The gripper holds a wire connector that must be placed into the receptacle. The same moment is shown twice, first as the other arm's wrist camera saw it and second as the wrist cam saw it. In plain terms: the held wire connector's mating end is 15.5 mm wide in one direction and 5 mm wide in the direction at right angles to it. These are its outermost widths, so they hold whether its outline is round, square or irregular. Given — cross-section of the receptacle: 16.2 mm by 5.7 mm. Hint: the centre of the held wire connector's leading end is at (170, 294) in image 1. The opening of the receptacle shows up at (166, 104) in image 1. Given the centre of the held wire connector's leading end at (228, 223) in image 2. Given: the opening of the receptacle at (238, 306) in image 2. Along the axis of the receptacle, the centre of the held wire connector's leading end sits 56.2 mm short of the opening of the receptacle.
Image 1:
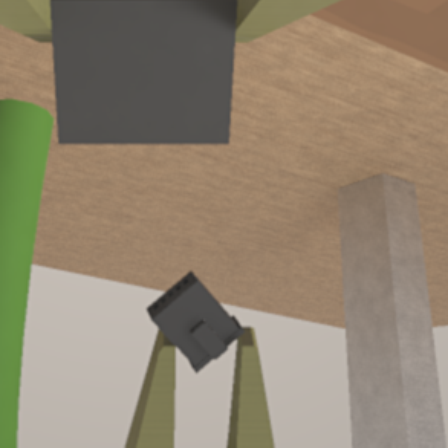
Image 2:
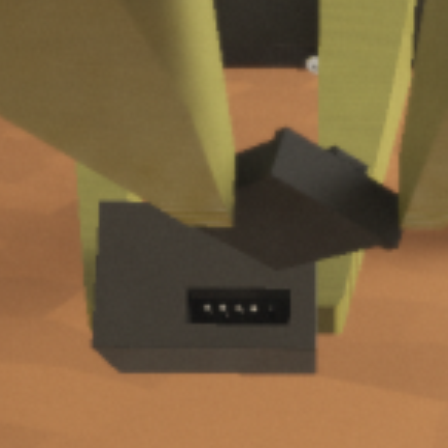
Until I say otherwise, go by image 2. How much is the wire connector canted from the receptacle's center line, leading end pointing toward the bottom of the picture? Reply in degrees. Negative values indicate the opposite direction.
-2

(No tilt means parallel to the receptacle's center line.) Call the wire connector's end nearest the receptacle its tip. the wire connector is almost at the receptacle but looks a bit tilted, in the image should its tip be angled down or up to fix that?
its tip should be angled down.

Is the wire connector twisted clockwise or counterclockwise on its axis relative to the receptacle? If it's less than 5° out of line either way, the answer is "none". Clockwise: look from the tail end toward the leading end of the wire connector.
Clockwise

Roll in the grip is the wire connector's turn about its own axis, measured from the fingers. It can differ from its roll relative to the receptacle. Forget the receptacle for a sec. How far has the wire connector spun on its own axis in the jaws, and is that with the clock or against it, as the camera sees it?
20 degrees with the clock

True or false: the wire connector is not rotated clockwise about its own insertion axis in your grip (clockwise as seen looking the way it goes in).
False
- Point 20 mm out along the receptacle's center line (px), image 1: (165, 178)
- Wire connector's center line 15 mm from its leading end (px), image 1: (201, 328)
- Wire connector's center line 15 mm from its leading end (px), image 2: (300, 201)
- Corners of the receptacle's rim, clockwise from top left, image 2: (187, 287), (290, 288), (289, 325), (185, 324)
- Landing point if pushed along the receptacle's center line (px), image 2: (250, 307)
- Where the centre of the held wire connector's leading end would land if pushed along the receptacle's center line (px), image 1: (174, 104)
